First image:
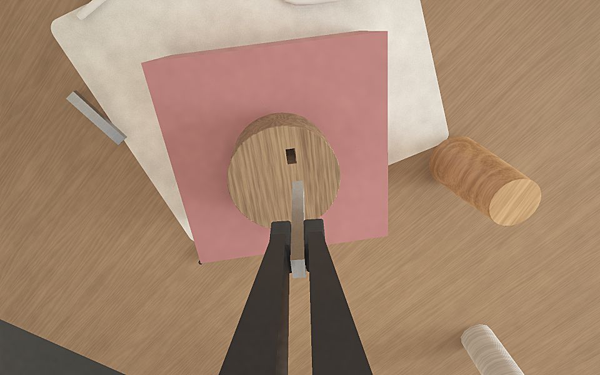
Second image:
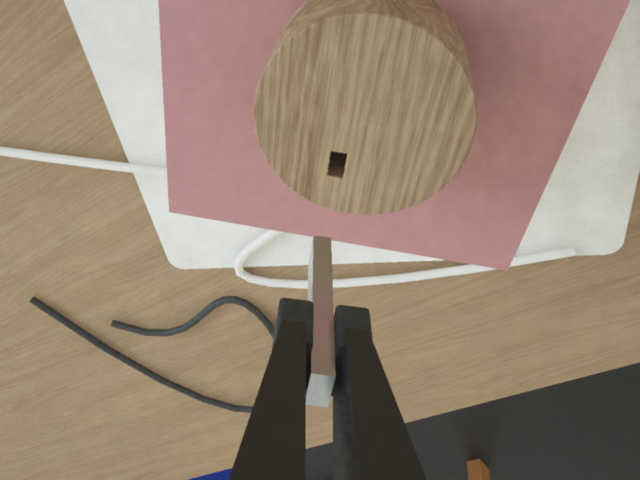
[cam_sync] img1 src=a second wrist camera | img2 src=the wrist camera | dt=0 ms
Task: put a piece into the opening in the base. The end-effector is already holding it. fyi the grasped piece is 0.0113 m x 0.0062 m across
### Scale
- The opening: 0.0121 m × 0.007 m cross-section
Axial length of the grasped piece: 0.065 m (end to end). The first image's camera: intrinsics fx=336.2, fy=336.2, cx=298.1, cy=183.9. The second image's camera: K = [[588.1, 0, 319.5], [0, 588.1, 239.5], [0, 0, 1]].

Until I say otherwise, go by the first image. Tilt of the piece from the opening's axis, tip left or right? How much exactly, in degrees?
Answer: 6° right
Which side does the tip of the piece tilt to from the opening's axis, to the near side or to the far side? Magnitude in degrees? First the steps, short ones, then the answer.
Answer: If it were straight, the piece would be seen about 26° from end-on
It's seen about 33° from end-on
Its rear end leans 33 - 26 = 7° to the far side, so its tip points to the near side
Final answer: 7° to the near side
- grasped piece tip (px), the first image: (298, 188)
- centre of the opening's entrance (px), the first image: (291, 156)
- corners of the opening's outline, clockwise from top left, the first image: (285, 149), (294, 148), (296, 163), (287, 164)
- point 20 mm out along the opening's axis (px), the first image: (292, 166)
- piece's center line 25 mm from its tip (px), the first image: (298, 214)
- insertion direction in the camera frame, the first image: [-0.09, -0.42, 0.91]
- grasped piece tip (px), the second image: (319, 250)
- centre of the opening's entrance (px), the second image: (336, 165)
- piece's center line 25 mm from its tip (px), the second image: (319, 294)
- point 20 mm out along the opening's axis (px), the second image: (332, 191)
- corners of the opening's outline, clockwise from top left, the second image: (330, 151), (347, 154), (343, 178), (326, 175)
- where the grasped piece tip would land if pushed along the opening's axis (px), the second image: (335, 163)
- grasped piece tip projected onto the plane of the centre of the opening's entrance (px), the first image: (292, 156)
